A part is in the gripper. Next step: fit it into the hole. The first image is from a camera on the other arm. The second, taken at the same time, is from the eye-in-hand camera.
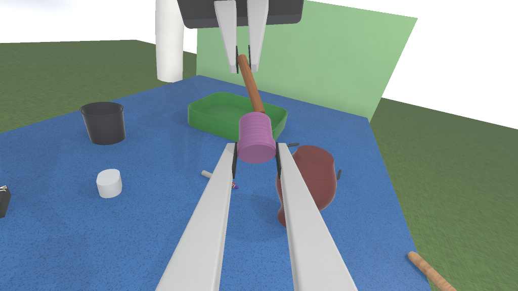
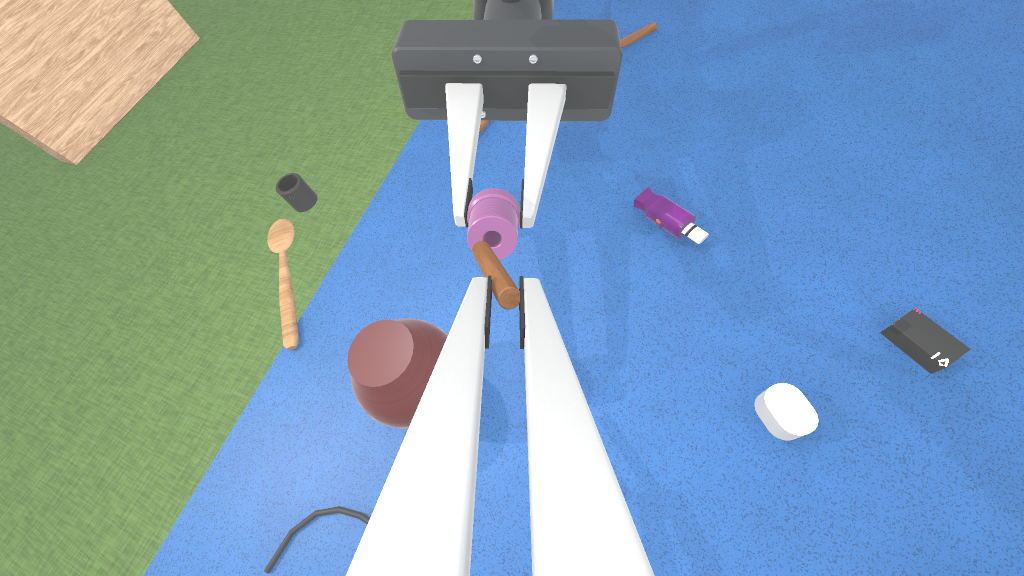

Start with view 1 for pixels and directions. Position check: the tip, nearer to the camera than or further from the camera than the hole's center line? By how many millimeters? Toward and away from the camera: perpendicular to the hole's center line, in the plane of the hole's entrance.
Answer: Further, 1 mm
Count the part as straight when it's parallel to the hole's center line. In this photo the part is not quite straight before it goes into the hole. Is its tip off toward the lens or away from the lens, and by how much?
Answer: Away from the lens, 15°
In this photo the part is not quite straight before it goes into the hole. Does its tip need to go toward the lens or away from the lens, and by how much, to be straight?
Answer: Toward the lens, 15°
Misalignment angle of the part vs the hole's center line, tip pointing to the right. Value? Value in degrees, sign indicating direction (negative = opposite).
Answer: +13
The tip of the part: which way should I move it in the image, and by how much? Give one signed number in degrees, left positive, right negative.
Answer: 13°
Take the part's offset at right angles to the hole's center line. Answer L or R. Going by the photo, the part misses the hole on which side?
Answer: R
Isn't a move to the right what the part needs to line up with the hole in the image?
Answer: No
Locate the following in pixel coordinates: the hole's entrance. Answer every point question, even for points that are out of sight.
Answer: (254, 122)
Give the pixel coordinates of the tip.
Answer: (260, 114)
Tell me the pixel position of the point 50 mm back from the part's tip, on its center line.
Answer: (243, 62)
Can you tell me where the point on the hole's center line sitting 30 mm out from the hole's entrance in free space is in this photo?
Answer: (252, 93)
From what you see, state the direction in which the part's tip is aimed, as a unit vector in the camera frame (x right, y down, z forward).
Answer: [0.28, 0.91, -0.32]
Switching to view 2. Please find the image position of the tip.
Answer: (481, 249)
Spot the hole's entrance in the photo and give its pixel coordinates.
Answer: (492, 239)
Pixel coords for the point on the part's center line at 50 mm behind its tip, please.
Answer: (506, 292)
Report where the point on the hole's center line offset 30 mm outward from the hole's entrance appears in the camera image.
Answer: (489, 277)
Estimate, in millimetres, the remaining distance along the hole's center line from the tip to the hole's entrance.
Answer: 8 mm
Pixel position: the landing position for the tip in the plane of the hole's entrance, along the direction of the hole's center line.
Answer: (481, 240)
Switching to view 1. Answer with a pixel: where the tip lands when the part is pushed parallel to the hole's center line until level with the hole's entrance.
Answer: (261, 122)
